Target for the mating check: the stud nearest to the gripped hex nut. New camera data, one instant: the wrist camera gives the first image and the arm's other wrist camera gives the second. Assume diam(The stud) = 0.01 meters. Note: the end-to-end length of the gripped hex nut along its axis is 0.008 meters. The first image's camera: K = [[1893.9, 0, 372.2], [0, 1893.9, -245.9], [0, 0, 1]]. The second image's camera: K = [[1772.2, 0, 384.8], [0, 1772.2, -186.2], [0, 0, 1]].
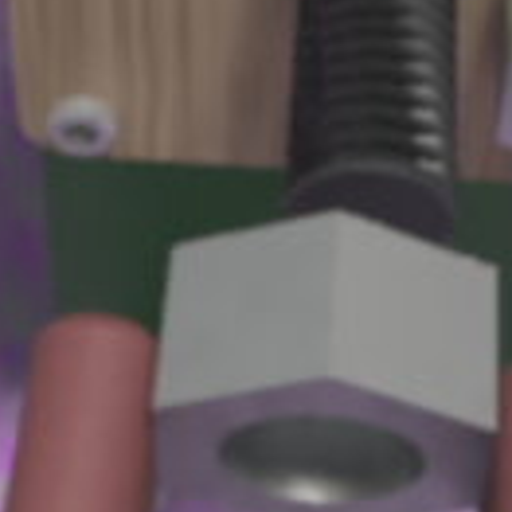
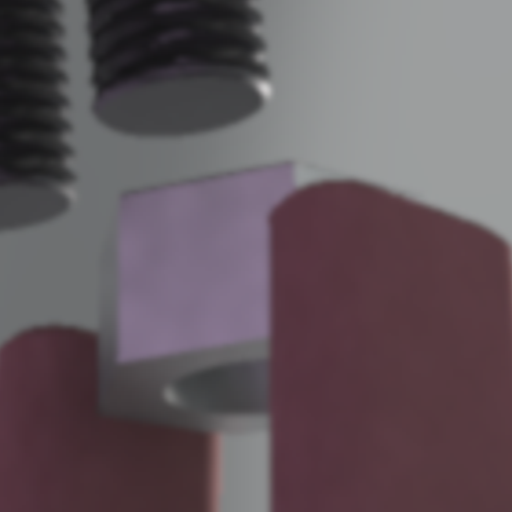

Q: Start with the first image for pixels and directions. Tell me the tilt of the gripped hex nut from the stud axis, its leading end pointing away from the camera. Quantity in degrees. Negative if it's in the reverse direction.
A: -6
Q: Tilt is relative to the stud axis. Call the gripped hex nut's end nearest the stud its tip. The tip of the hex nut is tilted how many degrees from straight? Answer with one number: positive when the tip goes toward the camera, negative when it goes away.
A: +6°
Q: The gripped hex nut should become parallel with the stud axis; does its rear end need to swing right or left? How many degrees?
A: right, 1°
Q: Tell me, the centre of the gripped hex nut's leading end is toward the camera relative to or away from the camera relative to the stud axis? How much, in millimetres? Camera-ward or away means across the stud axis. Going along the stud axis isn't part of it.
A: toward, 3 mm
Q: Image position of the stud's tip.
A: (369, 221)
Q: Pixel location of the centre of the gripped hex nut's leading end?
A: (331, 297)
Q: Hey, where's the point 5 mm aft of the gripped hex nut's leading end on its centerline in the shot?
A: (325, 391)
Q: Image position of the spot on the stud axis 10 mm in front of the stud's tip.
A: (363, 386)
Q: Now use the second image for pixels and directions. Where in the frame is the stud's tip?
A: (182, 108)
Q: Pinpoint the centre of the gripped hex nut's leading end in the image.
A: (260, 225)
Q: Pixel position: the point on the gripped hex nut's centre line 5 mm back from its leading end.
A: (264, 318)
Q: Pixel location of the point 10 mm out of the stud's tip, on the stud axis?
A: (200, 292)
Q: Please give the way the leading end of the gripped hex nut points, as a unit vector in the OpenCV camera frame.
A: [-0.08, -0.84, 0.54]
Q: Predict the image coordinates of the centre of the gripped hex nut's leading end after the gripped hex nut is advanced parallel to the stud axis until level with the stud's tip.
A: (246, 103)
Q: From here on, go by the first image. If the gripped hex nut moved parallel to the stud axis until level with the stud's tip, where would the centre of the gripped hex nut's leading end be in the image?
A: (337, 187)
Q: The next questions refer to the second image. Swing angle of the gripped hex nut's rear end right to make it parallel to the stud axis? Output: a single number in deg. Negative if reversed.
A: 4
